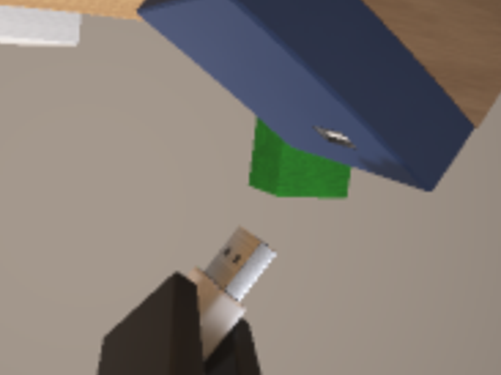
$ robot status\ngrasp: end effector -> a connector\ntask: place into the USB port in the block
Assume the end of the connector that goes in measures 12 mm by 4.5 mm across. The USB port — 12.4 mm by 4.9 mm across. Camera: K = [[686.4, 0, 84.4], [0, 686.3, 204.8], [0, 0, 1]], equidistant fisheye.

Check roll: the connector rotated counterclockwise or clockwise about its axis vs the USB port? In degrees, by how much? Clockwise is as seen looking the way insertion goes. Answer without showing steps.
0°

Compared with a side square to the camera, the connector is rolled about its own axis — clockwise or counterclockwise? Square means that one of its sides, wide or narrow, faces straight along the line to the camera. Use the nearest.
clockwise

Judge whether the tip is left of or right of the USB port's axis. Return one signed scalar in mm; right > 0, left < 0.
-0.1

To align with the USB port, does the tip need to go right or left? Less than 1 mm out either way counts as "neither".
neither

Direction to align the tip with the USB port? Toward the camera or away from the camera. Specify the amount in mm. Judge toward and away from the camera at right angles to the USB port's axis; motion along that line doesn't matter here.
Can't tell exactly from this view: somewhere between 7.0 mm toward and 4.0 mm away. I'd look again from closer, or from another side.

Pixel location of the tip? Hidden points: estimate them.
[257, 238]

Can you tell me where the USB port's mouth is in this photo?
[334, 137]

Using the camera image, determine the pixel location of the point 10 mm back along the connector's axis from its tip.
[226, 278]

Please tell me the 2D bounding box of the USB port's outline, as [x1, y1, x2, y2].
[312, 126, 357, 148]

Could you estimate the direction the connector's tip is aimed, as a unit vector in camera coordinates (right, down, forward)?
[0.60, -0.79, -0.08]

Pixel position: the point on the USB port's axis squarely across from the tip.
[257, 238]

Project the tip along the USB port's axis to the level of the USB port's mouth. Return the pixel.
[333, 137]
